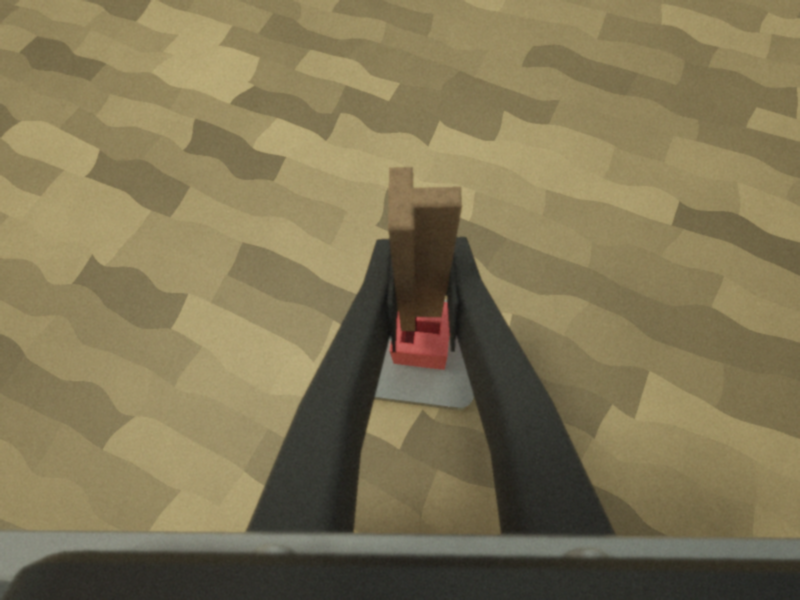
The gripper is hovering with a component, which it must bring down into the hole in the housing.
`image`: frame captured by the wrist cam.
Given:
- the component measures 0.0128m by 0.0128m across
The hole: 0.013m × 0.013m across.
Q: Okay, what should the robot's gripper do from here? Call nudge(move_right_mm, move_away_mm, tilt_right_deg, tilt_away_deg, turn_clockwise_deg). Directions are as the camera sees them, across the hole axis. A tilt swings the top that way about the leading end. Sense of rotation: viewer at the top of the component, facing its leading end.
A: nudge(-0.1, 0.0, -1, 0, 7)
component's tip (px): (421,311)
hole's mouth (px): (421,326)
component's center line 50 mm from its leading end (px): (423,234)
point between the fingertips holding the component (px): (421,262)
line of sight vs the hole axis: 17°
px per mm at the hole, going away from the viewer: 2.8
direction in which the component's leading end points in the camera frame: [0.04, 0.34, 0.94]
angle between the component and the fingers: 62°
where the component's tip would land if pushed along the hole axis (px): (421,326)
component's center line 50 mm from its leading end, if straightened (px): (418,234)
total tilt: 1°
